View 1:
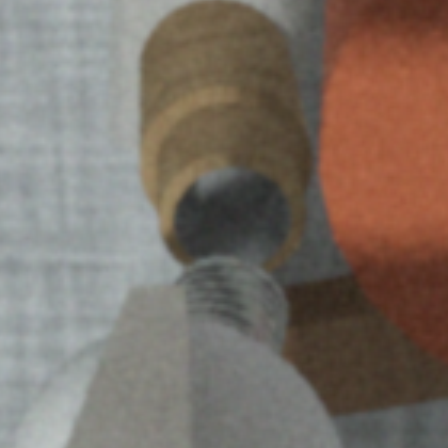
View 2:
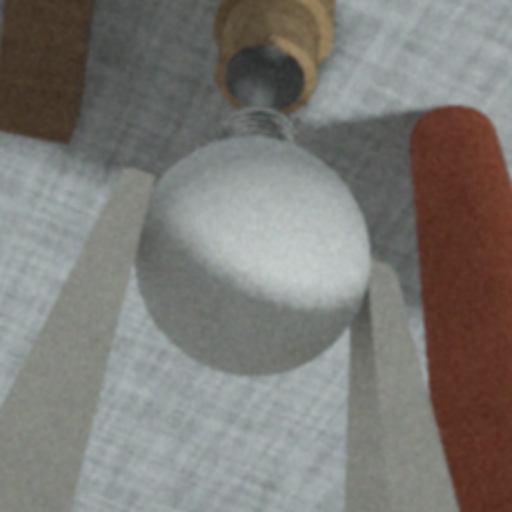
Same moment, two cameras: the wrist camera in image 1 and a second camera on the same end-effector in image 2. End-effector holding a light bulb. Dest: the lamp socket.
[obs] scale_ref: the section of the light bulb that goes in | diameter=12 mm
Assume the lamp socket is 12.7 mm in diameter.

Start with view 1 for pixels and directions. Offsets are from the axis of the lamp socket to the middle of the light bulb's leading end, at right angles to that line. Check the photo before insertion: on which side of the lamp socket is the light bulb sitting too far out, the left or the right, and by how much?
The left, 1.4 mm
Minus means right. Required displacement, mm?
-1.4 mm
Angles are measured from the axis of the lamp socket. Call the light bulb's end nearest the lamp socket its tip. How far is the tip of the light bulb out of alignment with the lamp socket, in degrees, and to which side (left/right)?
12 degrees, right
